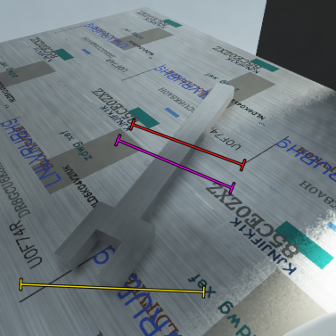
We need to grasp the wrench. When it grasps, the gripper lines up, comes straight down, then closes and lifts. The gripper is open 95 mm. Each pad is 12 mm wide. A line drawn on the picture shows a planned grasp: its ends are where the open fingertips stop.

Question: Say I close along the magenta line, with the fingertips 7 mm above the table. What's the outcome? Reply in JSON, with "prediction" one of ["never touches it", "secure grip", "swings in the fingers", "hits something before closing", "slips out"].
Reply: {"prediction": "secure grip"}
